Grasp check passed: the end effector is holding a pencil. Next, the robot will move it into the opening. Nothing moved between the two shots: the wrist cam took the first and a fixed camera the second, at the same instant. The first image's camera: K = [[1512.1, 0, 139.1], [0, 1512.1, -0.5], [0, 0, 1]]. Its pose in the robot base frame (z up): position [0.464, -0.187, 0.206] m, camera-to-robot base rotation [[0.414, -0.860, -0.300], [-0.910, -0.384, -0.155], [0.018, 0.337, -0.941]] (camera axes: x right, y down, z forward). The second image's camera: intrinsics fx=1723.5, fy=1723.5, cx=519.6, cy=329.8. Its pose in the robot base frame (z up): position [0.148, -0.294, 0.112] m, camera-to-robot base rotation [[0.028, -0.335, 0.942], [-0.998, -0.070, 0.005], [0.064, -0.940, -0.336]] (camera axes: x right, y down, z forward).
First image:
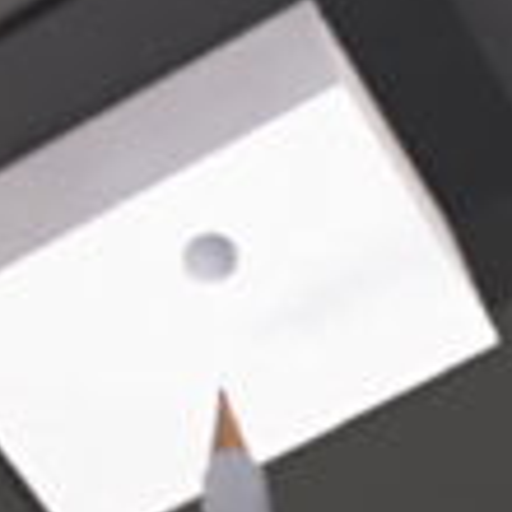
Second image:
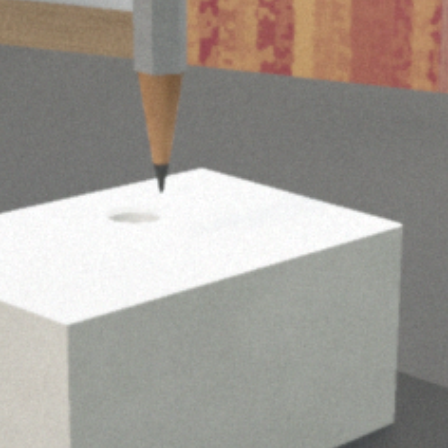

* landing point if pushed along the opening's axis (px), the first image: (217, 355)
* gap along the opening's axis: 6.9 mm
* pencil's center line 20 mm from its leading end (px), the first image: (233, 491)
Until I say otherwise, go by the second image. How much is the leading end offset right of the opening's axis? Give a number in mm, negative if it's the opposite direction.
+3.7
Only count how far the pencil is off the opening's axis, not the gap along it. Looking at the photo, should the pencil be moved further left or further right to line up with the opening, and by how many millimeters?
Further left, 3.7 mm
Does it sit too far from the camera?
No.
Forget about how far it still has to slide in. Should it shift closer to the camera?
No
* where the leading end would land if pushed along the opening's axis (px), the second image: (161, 241)
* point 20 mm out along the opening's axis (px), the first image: (222, 350)
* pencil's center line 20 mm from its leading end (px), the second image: (160, 45)
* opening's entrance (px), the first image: (211, 261)
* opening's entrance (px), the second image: (134, 214)
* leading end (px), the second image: (161, 192)
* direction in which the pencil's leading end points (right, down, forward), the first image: [-0.02, -0.34, 0.94]
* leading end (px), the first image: (221, 386)
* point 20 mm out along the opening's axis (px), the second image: (133, 76)
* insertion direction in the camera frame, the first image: [-0.02, -0.34, 0.94]
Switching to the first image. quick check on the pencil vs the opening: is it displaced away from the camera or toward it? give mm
away from the camera, 13.5 mm
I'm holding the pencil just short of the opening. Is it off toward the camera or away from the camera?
It's off away from the camera.
